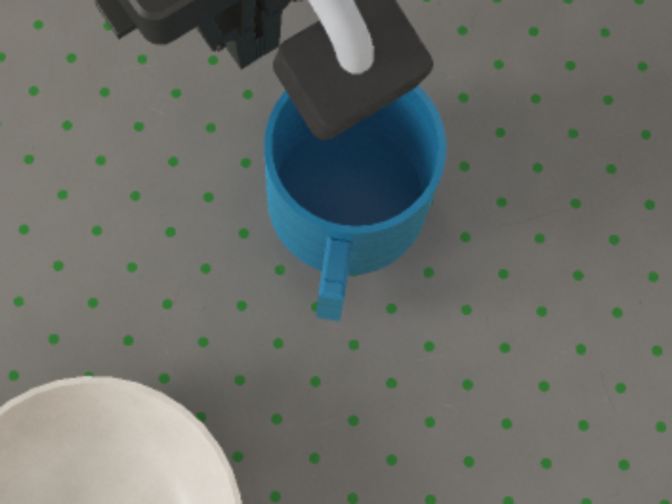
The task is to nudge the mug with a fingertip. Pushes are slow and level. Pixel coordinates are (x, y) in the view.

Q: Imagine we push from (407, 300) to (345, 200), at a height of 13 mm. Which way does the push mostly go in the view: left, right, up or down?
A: up

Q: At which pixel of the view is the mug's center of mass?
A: (348, 188)

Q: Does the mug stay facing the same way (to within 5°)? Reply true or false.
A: true
